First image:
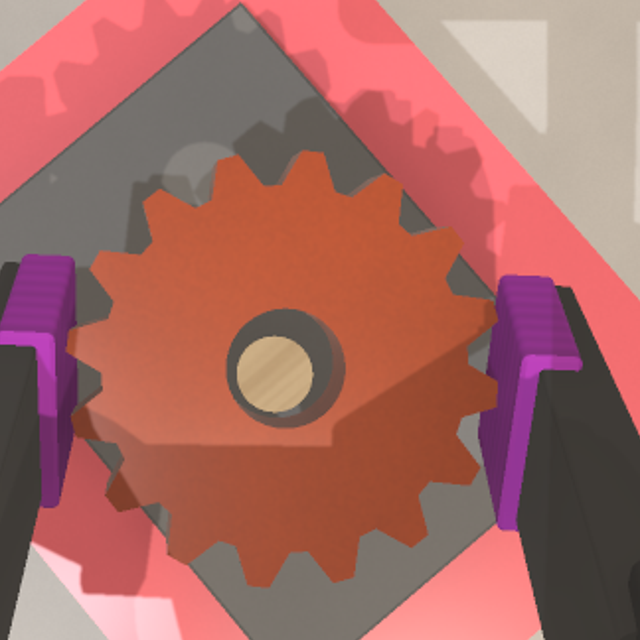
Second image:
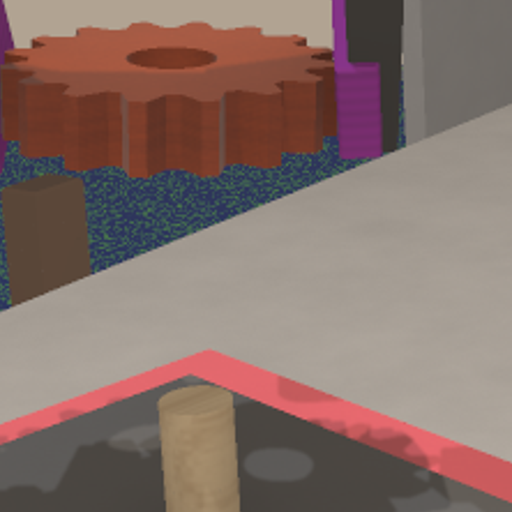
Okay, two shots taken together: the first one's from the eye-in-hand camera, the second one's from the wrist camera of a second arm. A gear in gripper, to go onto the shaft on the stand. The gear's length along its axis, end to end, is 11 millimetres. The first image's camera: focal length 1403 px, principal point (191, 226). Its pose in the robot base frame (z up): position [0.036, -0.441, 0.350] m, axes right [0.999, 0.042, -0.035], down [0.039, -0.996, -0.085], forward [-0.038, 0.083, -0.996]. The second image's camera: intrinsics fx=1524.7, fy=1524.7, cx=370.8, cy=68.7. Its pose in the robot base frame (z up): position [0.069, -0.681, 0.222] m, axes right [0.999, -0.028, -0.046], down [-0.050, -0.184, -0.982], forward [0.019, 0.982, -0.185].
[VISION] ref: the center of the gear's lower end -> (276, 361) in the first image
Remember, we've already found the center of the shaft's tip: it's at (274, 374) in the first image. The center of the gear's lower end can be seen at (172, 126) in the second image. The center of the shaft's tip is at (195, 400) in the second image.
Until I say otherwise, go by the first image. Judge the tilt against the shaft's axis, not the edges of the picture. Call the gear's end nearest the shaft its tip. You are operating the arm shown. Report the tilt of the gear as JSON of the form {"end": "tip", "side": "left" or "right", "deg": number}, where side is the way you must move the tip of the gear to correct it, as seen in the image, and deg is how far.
{"end": "tip", "side": "right", "deg": 4}

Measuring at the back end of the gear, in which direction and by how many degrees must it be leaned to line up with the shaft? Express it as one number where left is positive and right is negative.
+4°

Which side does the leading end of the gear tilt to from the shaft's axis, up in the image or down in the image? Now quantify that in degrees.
4° up

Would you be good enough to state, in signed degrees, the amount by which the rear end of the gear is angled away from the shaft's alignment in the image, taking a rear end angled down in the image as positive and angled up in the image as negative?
+4°

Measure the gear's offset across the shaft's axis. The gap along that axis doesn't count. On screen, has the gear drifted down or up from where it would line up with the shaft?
Up

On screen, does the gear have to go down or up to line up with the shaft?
Down
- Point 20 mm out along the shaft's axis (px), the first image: (278, 376)
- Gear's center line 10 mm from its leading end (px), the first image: (284, 367)
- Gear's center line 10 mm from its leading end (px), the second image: (171, 65)
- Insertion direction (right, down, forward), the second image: [0.05, 0.98, 0.19]
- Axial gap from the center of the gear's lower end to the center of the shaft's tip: 45.4 mm
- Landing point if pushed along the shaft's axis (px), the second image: (191, 394)
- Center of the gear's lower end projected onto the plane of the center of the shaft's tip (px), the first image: (269, 358)

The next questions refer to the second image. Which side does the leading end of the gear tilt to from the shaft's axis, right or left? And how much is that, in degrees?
4° left
